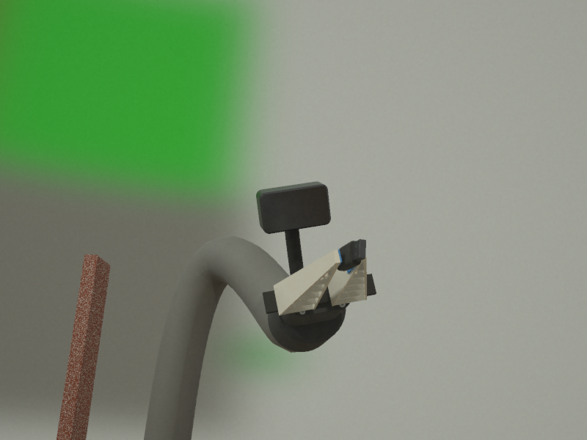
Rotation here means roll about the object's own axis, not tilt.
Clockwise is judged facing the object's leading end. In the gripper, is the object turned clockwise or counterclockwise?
Clockwise
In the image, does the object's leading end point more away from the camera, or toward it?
Toward
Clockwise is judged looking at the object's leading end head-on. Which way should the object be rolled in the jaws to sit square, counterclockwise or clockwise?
Counterclockwise
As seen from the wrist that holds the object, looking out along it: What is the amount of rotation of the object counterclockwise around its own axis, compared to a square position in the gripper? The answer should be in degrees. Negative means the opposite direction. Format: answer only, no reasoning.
15
